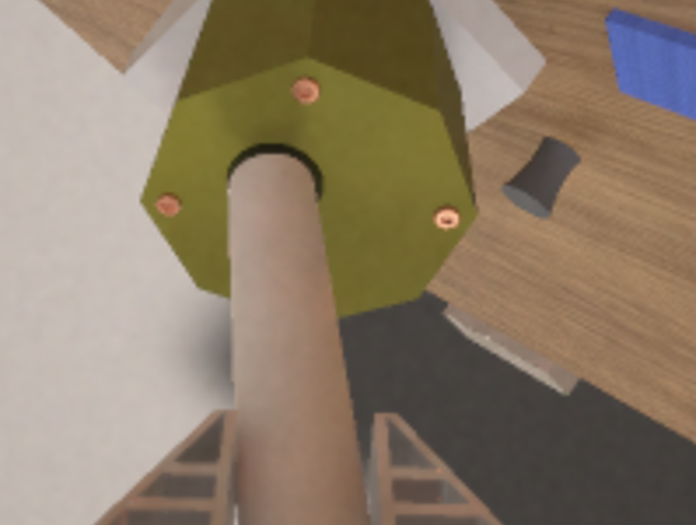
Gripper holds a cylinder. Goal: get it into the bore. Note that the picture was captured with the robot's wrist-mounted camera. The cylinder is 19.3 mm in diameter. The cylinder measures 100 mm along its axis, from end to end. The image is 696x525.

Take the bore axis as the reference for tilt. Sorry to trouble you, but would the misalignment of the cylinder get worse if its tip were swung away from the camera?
Yes

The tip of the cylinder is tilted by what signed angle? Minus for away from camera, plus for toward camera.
-4°

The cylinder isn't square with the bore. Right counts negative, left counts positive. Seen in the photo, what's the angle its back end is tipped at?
-9°

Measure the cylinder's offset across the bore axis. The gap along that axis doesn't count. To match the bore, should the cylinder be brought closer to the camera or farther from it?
Farther
